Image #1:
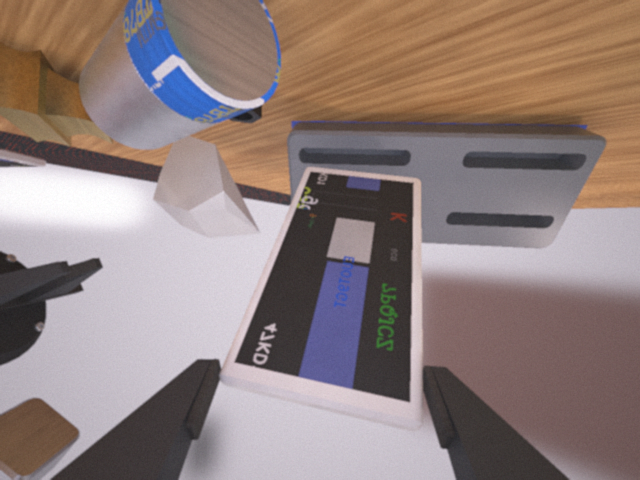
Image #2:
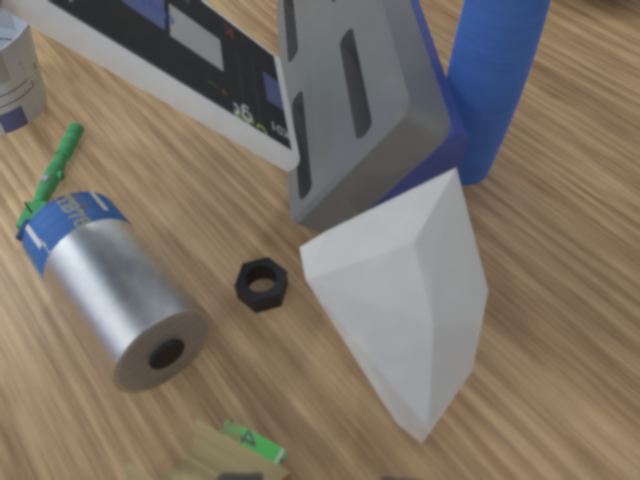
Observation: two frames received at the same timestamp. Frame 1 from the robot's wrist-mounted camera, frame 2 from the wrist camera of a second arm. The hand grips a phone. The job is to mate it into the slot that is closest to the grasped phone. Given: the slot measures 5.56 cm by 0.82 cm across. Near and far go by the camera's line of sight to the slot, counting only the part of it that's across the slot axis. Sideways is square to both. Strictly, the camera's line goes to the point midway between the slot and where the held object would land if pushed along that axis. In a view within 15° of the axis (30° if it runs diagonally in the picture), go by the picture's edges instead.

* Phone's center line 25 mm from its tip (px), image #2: (233, 78)
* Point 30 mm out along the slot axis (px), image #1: (354, 181)
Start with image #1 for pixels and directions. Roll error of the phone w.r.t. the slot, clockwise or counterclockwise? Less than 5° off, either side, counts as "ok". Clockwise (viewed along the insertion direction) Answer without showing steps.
ok
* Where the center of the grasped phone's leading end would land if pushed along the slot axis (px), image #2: (308, 124)
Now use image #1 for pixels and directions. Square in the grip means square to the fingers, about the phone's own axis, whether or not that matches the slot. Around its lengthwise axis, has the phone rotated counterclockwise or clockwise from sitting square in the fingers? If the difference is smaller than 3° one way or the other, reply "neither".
neither
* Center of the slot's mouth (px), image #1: (353, 156)
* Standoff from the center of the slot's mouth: 11 mm
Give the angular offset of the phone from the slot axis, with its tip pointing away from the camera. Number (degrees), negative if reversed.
-13
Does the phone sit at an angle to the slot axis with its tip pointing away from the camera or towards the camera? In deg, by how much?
13° towards
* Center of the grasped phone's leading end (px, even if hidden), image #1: (361, 176)
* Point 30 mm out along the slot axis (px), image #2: (230, 109)
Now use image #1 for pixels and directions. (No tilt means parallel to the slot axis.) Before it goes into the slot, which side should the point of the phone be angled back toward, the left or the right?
It should be angled back toward the left.
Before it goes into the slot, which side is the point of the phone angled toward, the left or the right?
It's angled toward the right.
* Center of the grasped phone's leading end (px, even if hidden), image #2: (284, 112)
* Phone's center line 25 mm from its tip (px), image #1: (354, 212)
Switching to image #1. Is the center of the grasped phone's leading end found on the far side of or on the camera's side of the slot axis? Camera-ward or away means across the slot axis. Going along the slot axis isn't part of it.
Far side
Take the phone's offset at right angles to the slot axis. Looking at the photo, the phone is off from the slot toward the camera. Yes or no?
No
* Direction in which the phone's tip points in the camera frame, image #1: [0.21, -0.74, 0.64]
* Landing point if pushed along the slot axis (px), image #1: (360, 168)
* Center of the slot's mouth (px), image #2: (300, 141)
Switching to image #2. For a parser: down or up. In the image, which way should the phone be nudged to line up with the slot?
down
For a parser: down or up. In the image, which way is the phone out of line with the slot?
up
